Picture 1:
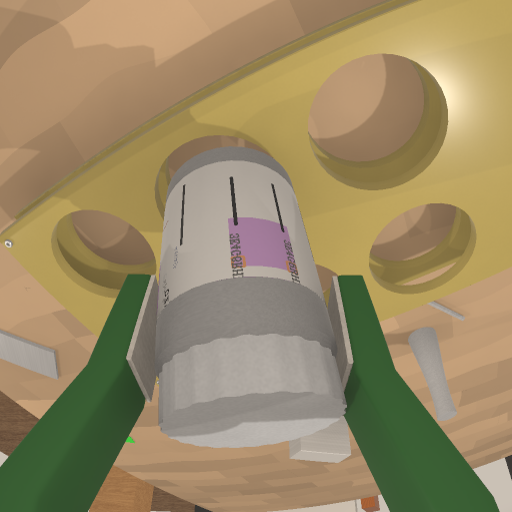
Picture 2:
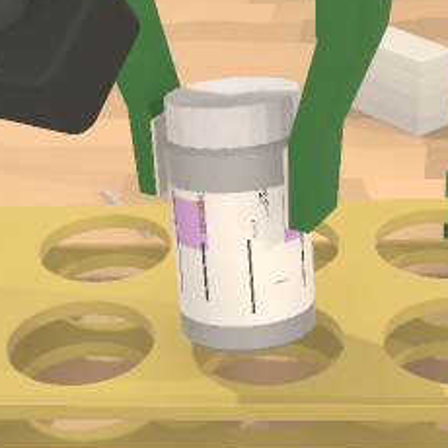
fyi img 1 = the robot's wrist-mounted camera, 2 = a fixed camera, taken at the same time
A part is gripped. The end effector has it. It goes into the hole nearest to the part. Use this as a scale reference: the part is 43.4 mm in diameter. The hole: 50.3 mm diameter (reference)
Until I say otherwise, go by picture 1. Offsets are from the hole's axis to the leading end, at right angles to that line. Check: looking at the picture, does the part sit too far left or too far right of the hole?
Too far right
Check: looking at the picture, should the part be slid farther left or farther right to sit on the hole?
Farther left
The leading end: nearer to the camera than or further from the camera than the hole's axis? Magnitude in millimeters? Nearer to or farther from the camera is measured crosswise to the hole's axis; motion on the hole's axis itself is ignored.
Nearer, 5.5 mm
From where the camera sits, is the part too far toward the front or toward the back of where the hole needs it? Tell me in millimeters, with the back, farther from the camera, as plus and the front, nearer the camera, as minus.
-5.5 mm
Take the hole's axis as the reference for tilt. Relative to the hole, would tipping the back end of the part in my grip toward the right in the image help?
No
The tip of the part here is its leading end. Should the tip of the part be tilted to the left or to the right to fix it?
The tip should be tilted to the right.
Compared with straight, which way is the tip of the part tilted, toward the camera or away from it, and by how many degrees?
Toward the camera, 7°
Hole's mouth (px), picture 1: (221, 199)
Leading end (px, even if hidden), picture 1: (230, 197)
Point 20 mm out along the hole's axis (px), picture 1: (215, 231)
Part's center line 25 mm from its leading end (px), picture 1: (234, 250)
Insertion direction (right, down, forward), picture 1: [0.00, -0.58, 0.81]
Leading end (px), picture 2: (248, 328)
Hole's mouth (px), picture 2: (267, 340)
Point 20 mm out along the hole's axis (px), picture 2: (265, 289)
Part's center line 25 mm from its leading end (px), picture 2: (243, 255)
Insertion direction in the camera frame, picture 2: [0.08, 0.83, 0.56]
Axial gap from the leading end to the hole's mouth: 6.5 mm
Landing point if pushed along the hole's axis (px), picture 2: (249, 344)
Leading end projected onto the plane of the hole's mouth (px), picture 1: (231, 187)
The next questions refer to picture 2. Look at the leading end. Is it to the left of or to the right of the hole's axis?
Left
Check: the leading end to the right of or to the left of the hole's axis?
Left
